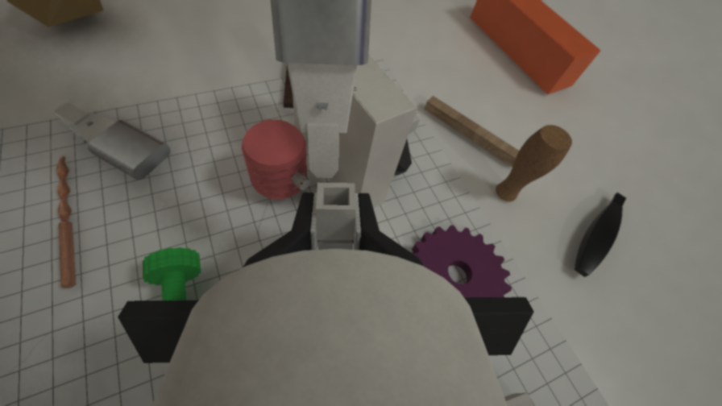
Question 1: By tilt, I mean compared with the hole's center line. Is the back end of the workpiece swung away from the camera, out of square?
Yes

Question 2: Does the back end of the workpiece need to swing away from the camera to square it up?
No

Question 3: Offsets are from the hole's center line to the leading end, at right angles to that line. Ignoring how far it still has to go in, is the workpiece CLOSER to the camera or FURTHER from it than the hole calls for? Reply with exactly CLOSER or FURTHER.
CLOSER

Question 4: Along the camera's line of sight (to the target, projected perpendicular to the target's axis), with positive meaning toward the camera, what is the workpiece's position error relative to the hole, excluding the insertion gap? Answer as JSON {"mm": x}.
{"mm": 3}

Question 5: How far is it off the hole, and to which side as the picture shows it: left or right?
4 mm to the left
